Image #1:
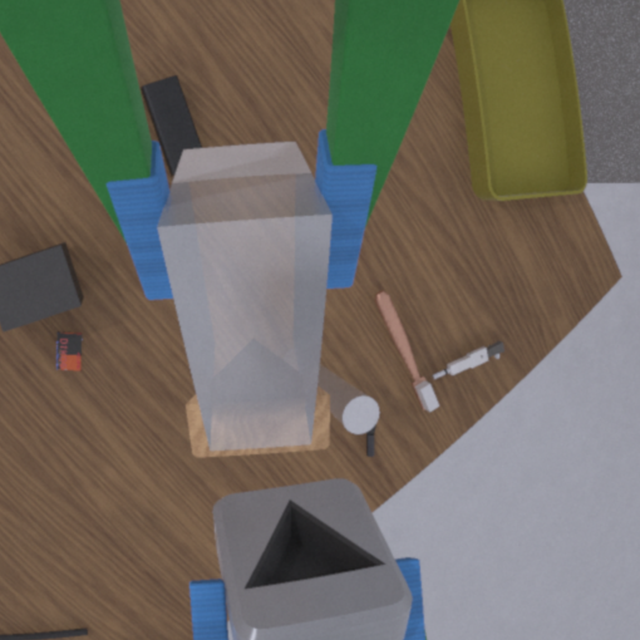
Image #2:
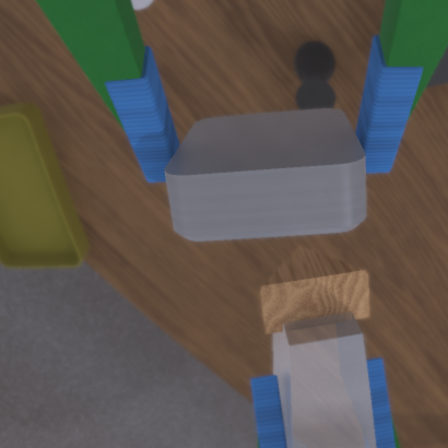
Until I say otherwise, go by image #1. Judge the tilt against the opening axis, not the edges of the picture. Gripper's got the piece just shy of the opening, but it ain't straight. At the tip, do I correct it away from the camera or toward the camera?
Toward
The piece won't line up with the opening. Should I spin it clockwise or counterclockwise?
Spin it 8° counterclockwise.
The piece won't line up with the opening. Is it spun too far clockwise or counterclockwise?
It's spun 8° too far clockwise.
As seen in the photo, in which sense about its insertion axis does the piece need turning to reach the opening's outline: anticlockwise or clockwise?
anticlockwise
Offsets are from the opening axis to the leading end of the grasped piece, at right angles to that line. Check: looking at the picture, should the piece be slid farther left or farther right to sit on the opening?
Farther right
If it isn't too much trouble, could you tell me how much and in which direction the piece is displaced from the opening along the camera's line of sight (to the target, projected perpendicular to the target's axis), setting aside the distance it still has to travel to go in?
13 mm away from the camera
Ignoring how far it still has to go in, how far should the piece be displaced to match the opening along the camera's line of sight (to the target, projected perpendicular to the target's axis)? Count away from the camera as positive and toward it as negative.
-13 mm
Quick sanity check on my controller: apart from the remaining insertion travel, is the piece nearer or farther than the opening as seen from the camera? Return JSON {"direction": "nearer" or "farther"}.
{"direction": "farther"}
